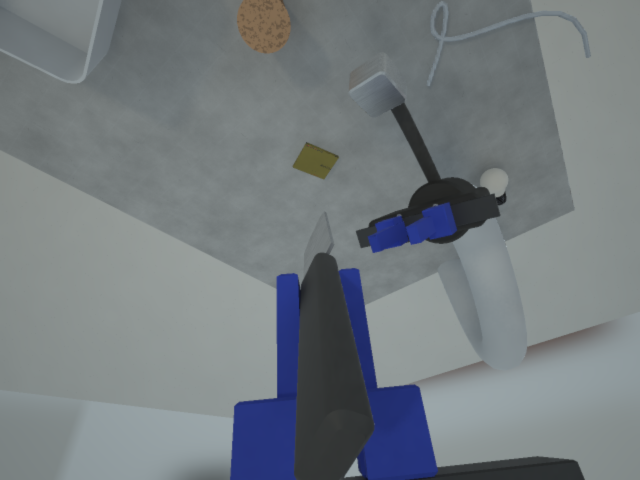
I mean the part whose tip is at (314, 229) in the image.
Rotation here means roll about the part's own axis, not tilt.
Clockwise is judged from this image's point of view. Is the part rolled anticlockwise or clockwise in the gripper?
Clockwise
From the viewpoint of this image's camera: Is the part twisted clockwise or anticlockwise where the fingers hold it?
Clockwise
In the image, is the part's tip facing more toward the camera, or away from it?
Away
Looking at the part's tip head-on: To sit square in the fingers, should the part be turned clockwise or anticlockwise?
Clockwise
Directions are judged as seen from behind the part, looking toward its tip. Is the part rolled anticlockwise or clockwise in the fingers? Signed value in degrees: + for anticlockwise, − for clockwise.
-29
